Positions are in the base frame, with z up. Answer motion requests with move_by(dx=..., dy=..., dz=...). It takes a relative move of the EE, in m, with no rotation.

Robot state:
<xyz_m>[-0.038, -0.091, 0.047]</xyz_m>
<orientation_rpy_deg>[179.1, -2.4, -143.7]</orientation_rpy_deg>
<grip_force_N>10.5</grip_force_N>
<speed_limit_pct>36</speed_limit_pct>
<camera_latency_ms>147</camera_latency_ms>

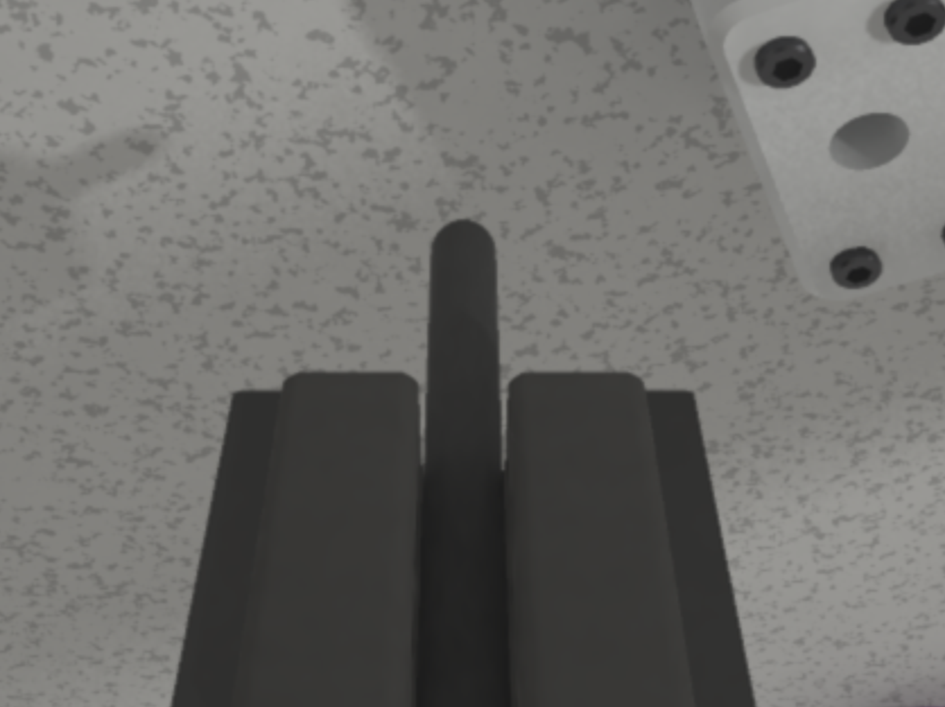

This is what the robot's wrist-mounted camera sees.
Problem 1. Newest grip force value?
10.5 N

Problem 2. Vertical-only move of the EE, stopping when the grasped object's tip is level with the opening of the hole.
move_by(dx=0.000, dy=0.000, dz=-0.002)

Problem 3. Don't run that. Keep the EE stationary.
move_by(dx=0.000, dy=0.000, dz=0.000)
